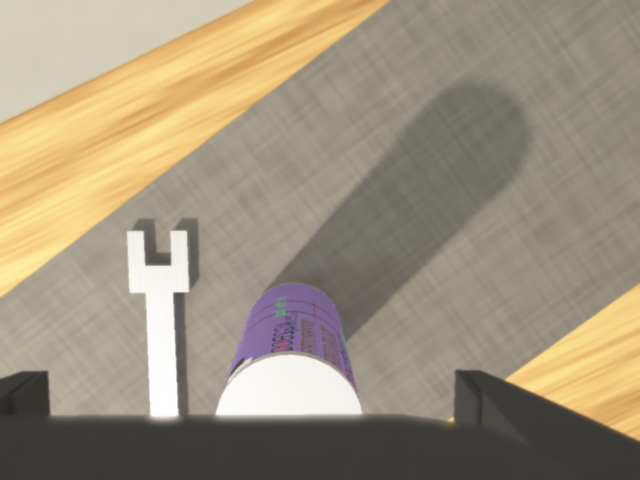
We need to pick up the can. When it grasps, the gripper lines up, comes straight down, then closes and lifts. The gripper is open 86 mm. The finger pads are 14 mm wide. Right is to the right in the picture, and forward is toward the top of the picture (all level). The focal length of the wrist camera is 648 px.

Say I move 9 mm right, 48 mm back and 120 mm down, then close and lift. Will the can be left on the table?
No

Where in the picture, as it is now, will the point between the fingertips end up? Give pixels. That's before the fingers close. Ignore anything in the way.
(298, 403)
